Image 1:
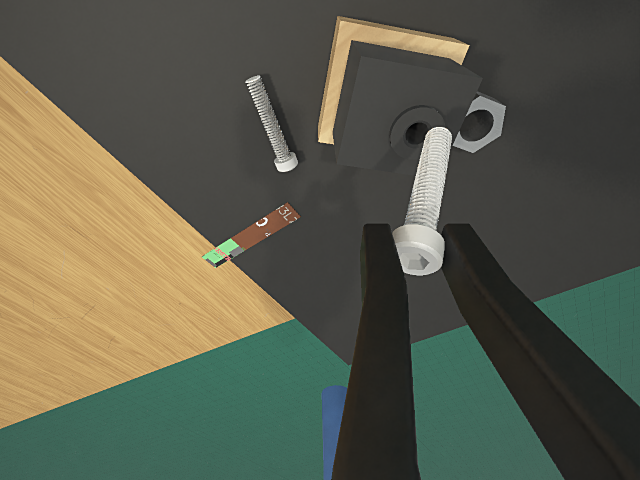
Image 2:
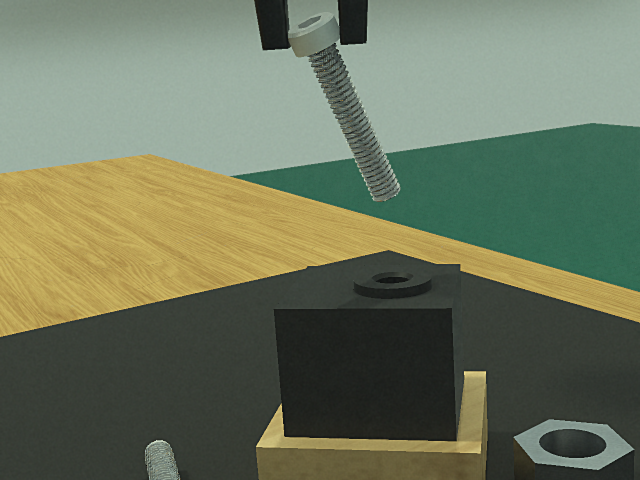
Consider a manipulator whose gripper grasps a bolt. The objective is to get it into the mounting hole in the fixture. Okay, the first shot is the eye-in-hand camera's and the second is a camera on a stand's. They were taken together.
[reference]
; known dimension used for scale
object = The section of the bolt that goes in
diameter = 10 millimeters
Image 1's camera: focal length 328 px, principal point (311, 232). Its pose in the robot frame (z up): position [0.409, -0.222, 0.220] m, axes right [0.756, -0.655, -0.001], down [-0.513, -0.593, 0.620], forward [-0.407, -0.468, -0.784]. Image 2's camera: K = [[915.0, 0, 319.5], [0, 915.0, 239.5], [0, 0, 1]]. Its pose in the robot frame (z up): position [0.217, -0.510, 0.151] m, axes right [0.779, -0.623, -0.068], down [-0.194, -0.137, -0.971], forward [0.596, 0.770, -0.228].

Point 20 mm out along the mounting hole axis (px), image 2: (389, 216)
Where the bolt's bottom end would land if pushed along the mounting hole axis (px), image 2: (391, 269)
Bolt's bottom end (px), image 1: (438, 137)
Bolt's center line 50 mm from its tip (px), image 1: (419, 232)
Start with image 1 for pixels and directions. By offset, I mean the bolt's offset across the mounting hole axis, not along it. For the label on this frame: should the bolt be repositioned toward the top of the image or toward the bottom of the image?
Bottom
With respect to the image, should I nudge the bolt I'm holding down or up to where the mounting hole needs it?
down
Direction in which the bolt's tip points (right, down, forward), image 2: [0.41, 0.81, 0.41]
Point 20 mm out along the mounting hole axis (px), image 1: (429, 153)
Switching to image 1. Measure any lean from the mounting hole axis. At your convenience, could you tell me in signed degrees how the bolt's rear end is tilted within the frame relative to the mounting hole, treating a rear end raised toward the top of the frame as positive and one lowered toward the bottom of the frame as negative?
-13°
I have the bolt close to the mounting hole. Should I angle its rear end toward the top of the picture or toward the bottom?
Top
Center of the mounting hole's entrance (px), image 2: (392, 277)
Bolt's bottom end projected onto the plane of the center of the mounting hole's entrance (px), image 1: (421, 115)
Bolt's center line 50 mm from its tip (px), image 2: (324, 56)
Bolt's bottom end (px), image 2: (387, 194)
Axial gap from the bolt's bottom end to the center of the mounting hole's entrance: 25.6 mm
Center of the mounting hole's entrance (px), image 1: (417, 134)
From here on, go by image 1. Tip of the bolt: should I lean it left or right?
Left.
